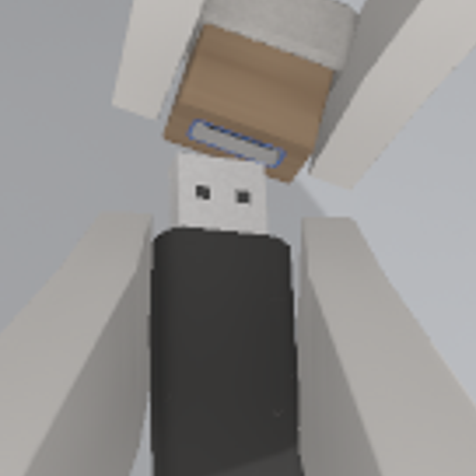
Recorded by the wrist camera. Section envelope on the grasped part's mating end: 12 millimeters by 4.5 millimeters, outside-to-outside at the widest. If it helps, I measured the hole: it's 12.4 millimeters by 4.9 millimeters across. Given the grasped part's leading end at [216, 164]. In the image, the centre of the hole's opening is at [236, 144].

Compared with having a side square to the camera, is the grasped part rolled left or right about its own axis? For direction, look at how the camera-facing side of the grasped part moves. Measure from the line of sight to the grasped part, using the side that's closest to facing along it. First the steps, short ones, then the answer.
Across its tip, its midline runs from [172, 159] to [259, 170]
Square to the camera, that would run from [171, 166] to [261, 163]
So it's rolled about 18° right
=> Right
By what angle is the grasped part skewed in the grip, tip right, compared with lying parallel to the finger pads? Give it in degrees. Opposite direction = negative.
-4
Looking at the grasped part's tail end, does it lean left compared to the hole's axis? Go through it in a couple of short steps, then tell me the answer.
Tip at [216, 164]
30 mm back along its center line: [224, 379]
If it were straight, that would be at [154, 373]
The difference has a component of 69.0 px right
At about 8.18 px/mm, that's 69.0 / 8.18 = 8.4 mm
Its tail end leans asin(8.4 / 30) = 16° that way, so its tip points left
=> No
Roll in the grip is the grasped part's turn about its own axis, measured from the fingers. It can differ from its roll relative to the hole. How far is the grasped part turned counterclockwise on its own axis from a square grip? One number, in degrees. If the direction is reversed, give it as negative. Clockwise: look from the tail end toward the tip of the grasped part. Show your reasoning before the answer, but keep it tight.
Across its tip, its midline runs from [172, 159] to [259, 170]
Square in the fingers, that would run from [171, 166] to [261, 163]
So it's rolled about 18° clockwise
=> -18
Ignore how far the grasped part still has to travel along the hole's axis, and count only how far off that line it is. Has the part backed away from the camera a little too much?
No
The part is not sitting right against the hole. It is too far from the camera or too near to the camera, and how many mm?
Too near to the camera, by 2.0 mm.
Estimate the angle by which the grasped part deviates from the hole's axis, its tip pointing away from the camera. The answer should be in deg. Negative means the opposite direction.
4
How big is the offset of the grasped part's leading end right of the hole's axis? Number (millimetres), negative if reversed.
-1.7
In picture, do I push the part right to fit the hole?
Yes
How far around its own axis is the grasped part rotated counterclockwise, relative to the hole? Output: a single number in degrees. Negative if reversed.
-3
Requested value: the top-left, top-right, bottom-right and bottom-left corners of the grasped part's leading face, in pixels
[177, 150], [265, 162], [254, 178], [168, 167]
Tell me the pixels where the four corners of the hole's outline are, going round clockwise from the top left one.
[197, 120], [283, 152], [273, 166], [189, 136]
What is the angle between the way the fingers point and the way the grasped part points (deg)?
46
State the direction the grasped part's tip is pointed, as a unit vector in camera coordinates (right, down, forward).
[-0.04, -0.92, 0.40]
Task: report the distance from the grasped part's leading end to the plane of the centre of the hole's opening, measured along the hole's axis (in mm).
4.9
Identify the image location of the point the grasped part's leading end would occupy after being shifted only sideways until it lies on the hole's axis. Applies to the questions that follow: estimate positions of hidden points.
[226, 175]
